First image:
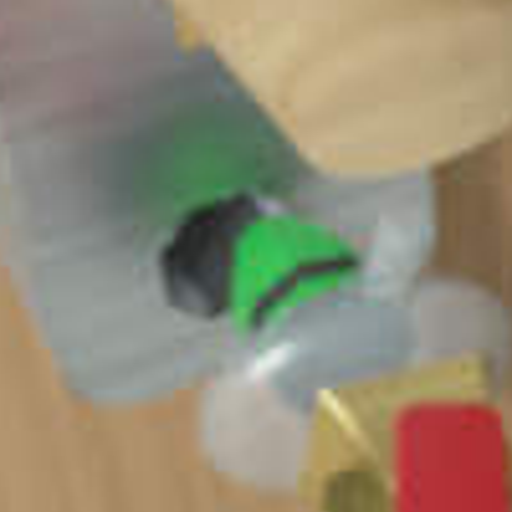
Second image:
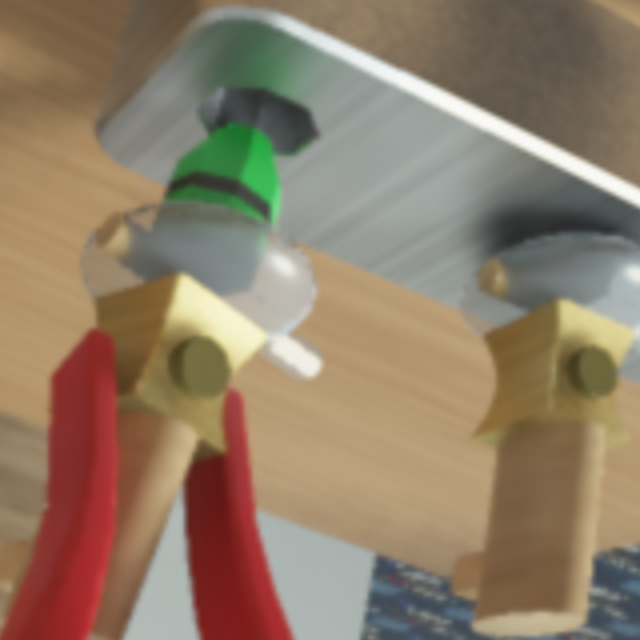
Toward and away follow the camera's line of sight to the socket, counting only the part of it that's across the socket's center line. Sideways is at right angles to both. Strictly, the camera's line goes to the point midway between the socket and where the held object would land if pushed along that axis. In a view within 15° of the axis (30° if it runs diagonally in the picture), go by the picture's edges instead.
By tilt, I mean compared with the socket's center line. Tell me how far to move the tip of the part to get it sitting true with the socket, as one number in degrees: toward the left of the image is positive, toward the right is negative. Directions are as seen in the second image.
6°
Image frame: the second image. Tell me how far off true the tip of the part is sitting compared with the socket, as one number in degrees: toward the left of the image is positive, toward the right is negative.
-6°
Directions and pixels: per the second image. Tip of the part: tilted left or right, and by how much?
Right by 6°
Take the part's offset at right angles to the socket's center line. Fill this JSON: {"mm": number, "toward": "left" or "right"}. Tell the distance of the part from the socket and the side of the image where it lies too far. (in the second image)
{"mm": 1, "toward": "left"}
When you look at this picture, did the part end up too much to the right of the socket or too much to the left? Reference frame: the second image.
left
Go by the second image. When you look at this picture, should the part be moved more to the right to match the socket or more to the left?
right
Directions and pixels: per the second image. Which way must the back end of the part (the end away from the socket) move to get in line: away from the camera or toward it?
Away from the camera
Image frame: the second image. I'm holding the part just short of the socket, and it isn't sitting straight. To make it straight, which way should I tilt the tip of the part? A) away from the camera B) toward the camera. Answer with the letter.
B
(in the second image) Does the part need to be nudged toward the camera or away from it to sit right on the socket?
Toward it
